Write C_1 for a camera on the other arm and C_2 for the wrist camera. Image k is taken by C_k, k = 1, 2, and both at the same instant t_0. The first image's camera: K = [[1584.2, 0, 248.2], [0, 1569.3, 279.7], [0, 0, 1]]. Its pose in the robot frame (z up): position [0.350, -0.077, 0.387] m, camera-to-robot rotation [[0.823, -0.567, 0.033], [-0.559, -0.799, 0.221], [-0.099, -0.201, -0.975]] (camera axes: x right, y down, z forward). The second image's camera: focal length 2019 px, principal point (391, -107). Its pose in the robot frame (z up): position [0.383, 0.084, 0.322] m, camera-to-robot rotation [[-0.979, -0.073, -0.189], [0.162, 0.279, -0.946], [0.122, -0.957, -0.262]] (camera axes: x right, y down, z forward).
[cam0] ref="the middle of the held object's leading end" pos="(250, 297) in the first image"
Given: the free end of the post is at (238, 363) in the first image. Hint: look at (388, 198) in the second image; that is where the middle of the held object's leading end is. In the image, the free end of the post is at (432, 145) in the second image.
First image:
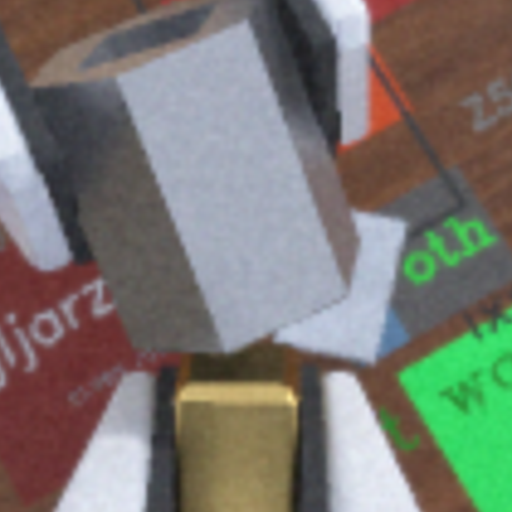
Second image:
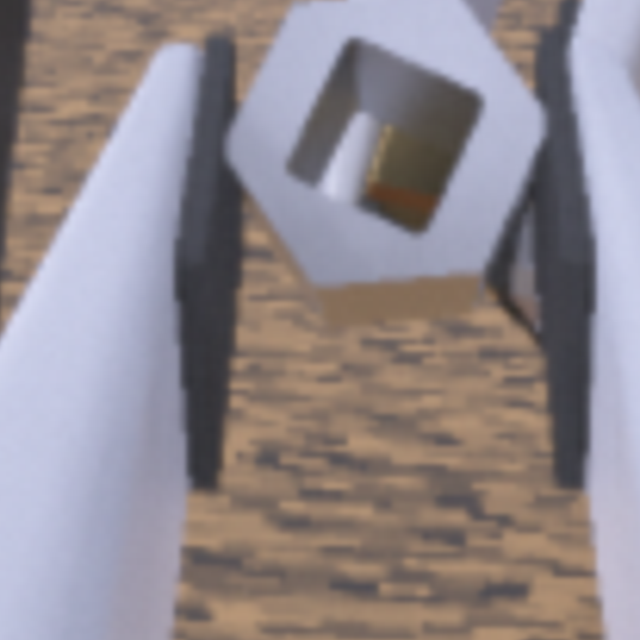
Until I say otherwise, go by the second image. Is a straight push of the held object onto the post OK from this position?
Not yet. Tilt the held object's tail end 19° left and 6° up in the image, pivoting on its leading end. Twist it 8° counterclockwise, as seen from its tail end. Shift the held object 2 mm right and 5 mm up in the image. Then guide it straight on.
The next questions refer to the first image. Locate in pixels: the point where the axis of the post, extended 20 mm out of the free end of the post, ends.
(238, 120)
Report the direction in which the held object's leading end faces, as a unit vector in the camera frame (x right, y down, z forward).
[0.34, 0.87, 0.35]
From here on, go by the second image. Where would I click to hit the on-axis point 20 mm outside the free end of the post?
(340, 58)
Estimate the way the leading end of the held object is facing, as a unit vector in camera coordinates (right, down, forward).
[0.01, 0.32, 0.95]
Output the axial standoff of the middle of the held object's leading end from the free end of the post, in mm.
3
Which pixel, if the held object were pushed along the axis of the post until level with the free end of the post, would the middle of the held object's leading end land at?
(403, 210)
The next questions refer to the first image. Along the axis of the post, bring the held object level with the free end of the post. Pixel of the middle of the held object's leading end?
(250, 335)
